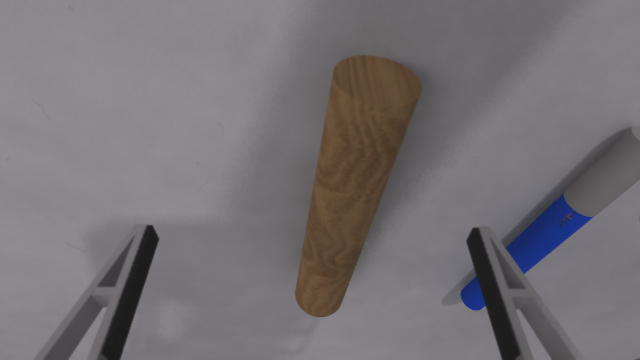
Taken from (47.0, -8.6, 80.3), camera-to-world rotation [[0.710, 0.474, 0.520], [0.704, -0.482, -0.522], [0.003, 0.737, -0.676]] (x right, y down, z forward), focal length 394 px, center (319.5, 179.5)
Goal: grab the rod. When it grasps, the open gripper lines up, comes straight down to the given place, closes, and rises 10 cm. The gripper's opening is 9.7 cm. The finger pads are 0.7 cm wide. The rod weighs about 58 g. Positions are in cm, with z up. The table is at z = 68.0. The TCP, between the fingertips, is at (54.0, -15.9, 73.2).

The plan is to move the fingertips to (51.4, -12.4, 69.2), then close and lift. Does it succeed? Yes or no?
No

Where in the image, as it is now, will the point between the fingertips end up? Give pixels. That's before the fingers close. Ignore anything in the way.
(333, 36)

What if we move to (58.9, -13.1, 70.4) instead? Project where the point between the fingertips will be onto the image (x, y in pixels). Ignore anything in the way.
(455, 192)

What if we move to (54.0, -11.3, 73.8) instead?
(446, 171)

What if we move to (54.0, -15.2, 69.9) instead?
(327, 147)

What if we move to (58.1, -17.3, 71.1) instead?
(360, 242)
